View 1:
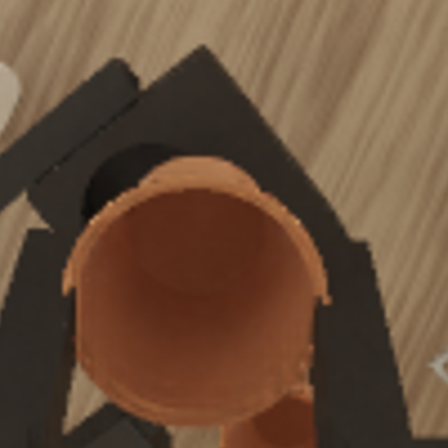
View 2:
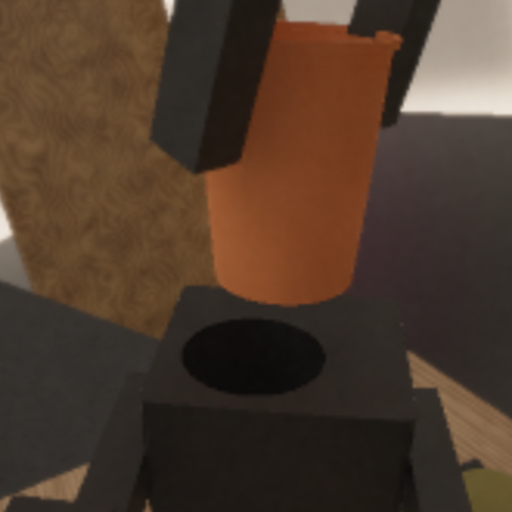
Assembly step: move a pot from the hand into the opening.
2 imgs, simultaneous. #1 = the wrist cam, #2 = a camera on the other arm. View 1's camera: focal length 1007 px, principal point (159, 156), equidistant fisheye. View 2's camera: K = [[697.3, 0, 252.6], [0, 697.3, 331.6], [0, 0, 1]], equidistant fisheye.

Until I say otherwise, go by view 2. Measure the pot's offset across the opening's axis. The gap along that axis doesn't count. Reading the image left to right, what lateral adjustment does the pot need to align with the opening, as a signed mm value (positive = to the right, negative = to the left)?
-6.3 mm

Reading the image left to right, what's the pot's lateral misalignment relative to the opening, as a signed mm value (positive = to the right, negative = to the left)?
+6.3 mm

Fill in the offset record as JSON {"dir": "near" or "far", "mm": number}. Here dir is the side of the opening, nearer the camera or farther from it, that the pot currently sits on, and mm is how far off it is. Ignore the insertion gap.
{"dir": "far", "mm": 8.7}

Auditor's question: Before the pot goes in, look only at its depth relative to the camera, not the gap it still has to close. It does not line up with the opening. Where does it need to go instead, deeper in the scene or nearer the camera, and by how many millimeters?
Nearer the camera, 8.7 mm
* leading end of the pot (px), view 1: (197, 227)
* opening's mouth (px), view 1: (152, 214)
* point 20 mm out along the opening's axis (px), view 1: (147, 235)
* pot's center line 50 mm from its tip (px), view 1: (195, 296)
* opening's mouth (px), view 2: (253, 353)
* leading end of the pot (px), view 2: (283, 272)
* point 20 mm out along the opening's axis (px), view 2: (255, 276)
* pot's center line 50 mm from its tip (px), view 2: (291, 56)
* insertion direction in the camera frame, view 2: [-0.02, 0.86, 0.51]
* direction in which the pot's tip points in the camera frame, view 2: [-0.02, 0.86, 0.51]
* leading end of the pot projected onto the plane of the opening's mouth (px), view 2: (280, 335)
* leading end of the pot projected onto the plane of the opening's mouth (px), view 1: (198, 209)

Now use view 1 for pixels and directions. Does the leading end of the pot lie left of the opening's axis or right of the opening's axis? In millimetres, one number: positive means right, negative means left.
10.7

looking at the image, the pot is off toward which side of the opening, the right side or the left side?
the right side
